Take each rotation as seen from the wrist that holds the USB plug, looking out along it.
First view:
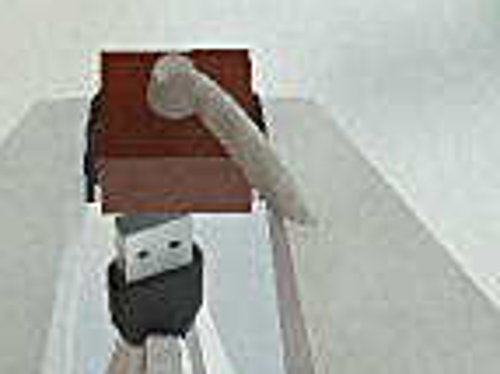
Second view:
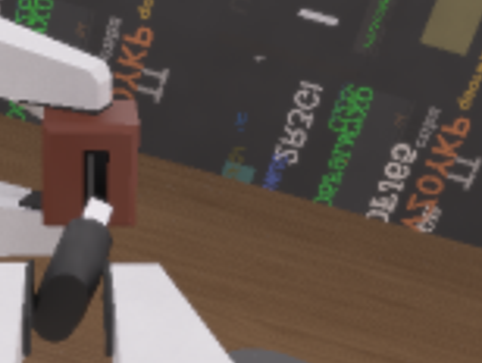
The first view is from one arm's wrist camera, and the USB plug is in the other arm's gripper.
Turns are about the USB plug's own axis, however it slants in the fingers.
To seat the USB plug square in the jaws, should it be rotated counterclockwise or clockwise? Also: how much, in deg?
21.0° counterclockwise
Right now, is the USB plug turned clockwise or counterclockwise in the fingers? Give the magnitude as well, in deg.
21.0° clockwise
